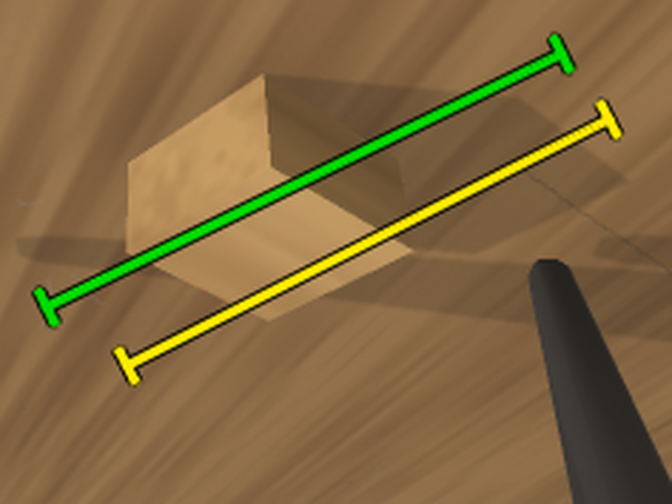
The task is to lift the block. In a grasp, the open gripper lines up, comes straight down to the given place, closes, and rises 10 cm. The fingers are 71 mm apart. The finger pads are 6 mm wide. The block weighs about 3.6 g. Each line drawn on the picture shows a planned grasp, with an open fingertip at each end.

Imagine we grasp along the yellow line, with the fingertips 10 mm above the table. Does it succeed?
Yes.
